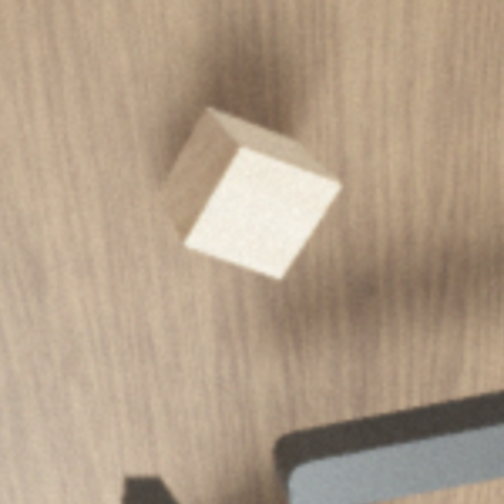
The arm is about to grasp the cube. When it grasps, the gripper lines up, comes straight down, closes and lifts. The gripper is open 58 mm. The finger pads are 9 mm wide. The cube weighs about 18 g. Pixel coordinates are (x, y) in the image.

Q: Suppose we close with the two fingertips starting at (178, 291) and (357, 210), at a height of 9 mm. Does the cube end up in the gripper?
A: No
